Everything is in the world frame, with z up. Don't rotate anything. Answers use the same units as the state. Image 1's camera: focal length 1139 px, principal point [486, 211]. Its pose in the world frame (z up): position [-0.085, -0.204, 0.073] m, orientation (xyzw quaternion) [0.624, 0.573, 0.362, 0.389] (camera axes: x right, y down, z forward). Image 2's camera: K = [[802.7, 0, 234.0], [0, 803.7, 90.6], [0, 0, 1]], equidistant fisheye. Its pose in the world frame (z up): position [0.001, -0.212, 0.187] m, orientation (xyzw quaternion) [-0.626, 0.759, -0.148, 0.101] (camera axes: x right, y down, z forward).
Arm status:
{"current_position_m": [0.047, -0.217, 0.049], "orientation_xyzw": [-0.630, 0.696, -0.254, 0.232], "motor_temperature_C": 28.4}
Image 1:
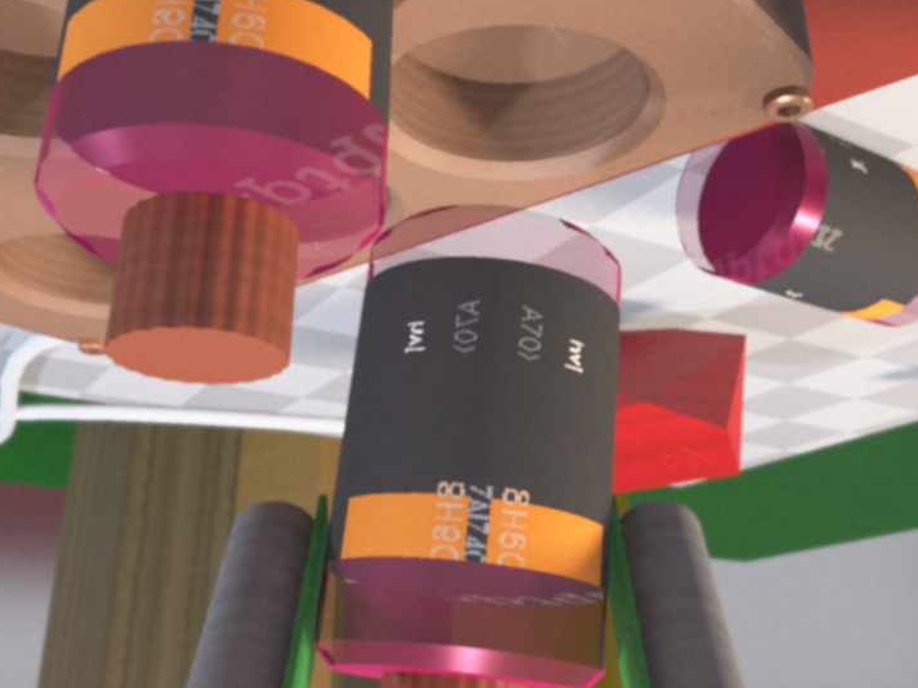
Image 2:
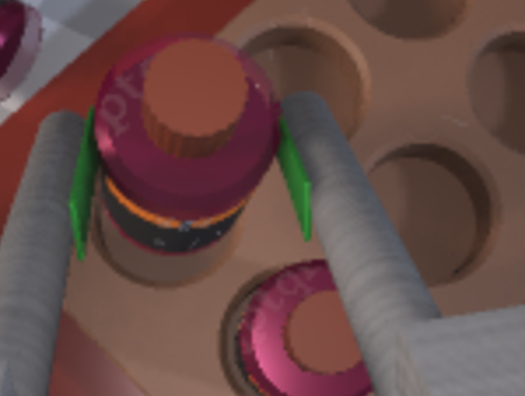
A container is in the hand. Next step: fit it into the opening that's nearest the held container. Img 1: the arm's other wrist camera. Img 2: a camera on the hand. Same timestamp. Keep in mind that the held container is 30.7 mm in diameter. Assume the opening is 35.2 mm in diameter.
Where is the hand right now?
[0.047, -0.217, 0.049]
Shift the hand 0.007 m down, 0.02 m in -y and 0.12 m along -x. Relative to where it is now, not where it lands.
[-0.120, -0.020, -0.007]
